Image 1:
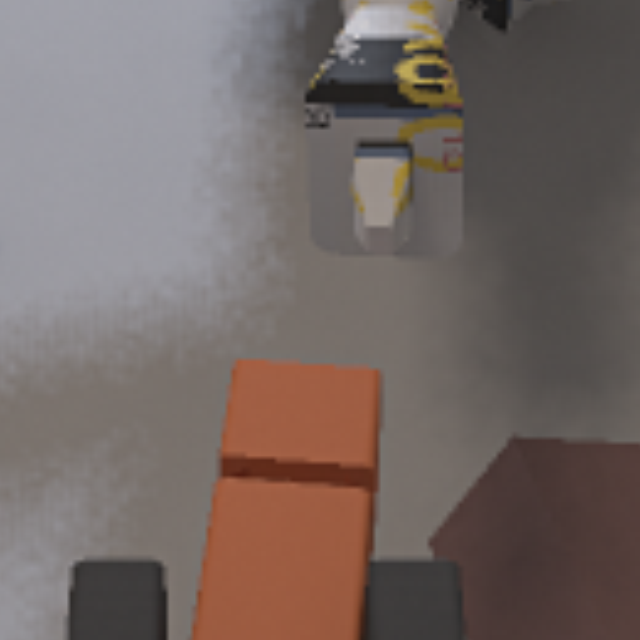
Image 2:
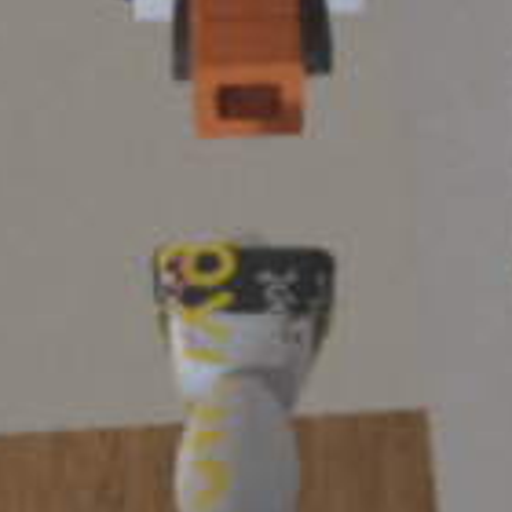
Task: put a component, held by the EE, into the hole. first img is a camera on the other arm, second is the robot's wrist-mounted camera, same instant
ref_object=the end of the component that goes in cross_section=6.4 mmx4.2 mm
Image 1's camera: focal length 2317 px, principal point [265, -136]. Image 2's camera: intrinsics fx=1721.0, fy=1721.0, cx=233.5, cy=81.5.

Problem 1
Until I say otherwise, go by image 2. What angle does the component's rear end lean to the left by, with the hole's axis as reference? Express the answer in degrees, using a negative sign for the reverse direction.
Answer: 2.6
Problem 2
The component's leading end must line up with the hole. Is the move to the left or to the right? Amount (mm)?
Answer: right, 1 mm
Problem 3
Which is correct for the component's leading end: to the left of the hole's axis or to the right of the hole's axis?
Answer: left
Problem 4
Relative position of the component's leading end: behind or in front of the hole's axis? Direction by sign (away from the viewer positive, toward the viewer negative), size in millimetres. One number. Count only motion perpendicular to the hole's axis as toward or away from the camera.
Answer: 4
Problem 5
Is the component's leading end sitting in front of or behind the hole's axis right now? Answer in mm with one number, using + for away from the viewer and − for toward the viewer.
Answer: 4
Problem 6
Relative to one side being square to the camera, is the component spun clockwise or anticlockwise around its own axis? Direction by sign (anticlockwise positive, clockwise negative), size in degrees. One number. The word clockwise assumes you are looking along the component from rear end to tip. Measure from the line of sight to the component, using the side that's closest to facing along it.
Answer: 1.6
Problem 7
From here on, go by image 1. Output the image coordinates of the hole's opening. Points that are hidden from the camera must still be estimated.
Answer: [306, 428]
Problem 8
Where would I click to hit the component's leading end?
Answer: [378, 241]
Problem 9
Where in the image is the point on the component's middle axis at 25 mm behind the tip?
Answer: [397, 20]
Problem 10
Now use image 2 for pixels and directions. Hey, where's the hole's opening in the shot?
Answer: [248, 101]
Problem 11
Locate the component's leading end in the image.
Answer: [245, 239]
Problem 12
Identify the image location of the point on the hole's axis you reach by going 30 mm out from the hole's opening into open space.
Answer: [255, 298]
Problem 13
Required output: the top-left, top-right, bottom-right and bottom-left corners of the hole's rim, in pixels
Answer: [213, 84], [281, 82], [282, 118], [215, 121]
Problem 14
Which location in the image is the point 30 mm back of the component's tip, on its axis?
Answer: [237, 472]
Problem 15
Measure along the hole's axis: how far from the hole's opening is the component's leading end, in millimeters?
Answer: 18 mm
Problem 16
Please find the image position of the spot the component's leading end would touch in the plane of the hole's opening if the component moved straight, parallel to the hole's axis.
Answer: [242, 128]
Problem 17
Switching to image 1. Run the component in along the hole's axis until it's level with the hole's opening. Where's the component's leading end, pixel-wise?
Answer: [362, 424]
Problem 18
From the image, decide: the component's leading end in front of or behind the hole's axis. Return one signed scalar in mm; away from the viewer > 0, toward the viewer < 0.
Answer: -1
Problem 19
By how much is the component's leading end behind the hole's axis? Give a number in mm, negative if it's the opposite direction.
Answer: -1
